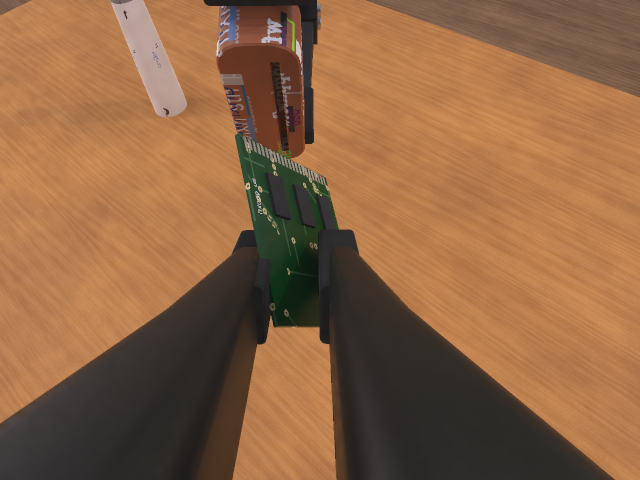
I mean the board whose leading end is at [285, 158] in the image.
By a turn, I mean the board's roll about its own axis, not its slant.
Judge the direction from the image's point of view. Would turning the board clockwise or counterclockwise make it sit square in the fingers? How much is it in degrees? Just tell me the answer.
31° clockwise
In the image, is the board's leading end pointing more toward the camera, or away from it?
away
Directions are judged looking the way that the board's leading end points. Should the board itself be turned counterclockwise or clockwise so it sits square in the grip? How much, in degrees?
31° clockwise
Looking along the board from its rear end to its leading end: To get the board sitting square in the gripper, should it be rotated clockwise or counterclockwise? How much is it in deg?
31° clockwise
